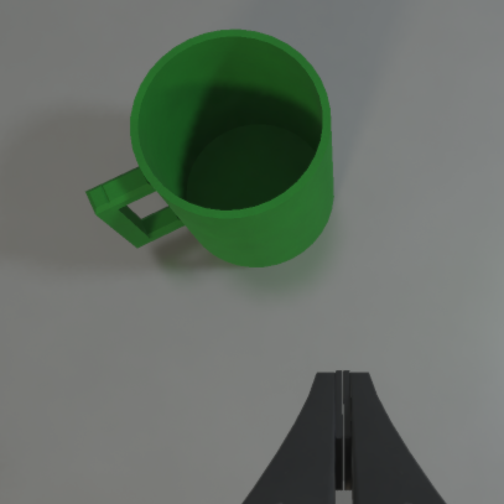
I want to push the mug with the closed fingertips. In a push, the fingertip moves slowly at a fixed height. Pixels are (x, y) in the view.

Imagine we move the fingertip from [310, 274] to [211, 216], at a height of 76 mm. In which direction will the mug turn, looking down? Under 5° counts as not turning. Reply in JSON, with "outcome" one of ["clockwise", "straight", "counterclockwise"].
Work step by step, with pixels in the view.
In the view, it goes mostly left.
The center of mass is at [237, 172]. Projected to the push's height, it's at [225, 144].
The push's line passes below the center of mass.
Pushing left, below the center of mass, turns it clockwise.
Answer: {"outcome": "clockwise"}
